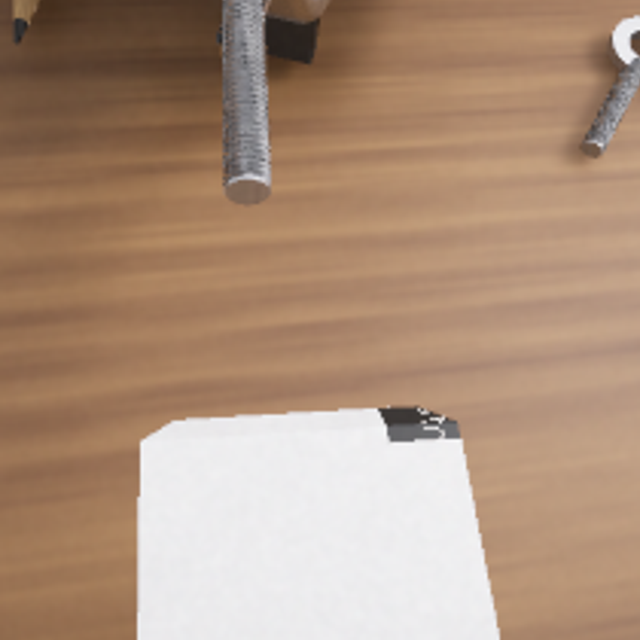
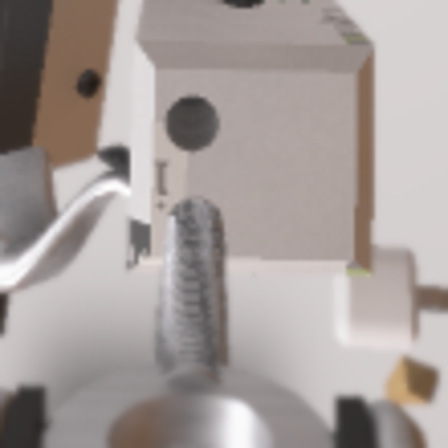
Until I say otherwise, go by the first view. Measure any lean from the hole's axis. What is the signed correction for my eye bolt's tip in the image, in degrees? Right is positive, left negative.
1.9°
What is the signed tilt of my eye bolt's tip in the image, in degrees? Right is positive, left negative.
-1.9°
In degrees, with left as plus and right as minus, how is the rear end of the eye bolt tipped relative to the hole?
-1.9°
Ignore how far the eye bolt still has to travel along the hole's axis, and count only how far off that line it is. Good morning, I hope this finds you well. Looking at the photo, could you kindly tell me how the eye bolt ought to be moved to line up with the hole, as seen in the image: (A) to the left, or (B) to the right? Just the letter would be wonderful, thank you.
A
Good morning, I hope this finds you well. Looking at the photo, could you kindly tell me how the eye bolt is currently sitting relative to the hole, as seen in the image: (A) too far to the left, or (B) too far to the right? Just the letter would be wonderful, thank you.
B
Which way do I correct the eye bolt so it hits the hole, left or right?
left
